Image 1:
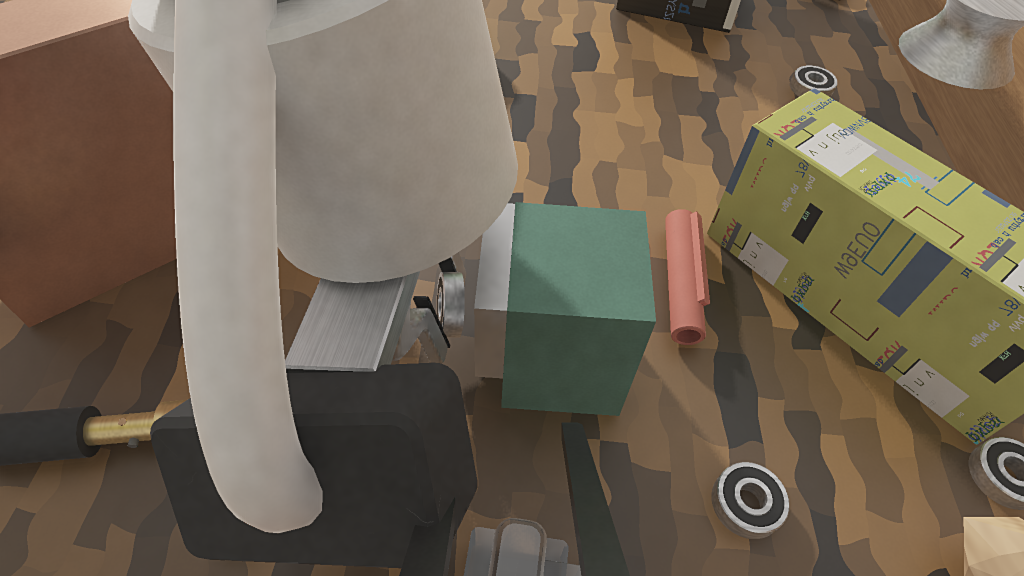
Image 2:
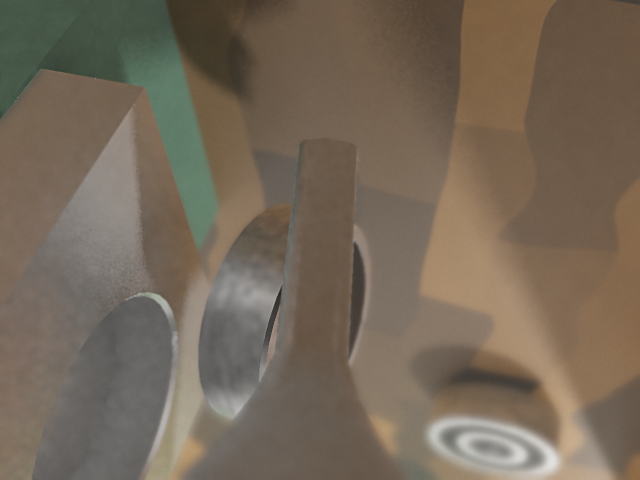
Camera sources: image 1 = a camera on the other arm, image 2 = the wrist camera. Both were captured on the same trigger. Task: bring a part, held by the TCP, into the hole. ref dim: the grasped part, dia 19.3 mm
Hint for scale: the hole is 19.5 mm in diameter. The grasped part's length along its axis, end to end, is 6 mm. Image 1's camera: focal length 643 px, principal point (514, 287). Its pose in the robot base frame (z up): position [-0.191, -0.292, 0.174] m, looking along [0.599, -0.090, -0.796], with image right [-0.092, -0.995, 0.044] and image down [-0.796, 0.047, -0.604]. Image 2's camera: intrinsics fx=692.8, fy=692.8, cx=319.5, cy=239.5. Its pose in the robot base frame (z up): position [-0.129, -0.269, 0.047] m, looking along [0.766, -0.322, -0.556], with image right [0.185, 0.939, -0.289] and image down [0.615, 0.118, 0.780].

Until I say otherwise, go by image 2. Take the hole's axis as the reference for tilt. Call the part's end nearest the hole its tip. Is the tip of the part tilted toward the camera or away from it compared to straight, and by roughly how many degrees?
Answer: Away from the camera, 13°

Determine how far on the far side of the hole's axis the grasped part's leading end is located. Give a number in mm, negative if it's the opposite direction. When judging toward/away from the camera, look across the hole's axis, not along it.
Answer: 8.2

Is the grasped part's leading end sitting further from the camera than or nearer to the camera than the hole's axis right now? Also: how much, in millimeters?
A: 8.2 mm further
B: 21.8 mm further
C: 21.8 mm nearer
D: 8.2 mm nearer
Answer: A

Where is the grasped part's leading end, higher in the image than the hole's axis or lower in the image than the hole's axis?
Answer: higher

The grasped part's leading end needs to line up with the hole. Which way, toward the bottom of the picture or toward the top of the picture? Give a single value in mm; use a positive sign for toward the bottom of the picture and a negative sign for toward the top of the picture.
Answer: 11.6
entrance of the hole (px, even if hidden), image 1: (481, 286)
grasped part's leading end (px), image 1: (459, 304)
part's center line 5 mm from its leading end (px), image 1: (442, 304)
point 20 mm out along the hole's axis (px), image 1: (408, 281)
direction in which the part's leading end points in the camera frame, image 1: [0.97, 0.02, 0.23]
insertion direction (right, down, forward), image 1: [1.00, 0.07, 0.00]
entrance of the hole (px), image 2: (116, 424)
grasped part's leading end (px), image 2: (265, 311)
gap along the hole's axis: 6.6 mm
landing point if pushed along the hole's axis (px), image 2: (196, 294)
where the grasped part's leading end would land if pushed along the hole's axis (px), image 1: (481, 306)
